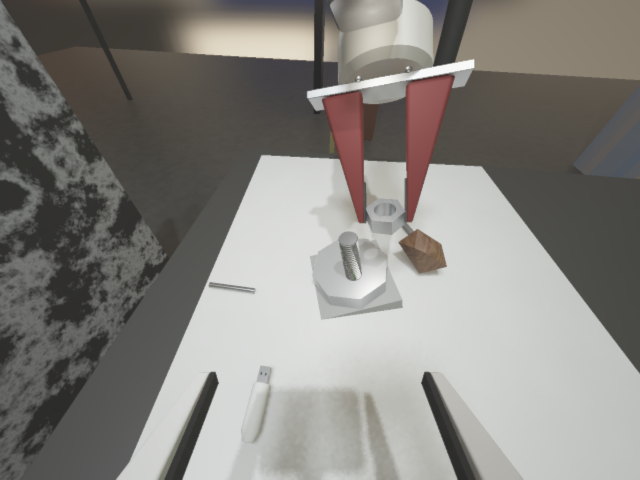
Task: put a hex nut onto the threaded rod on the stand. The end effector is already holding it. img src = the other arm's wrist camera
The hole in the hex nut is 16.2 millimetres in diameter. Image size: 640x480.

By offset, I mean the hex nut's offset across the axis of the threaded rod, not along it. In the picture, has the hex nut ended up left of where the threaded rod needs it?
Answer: No
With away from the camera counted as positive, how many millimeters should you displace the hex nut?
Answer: -12.1 mm
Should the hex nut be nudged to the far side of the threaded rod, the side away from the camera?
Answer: No
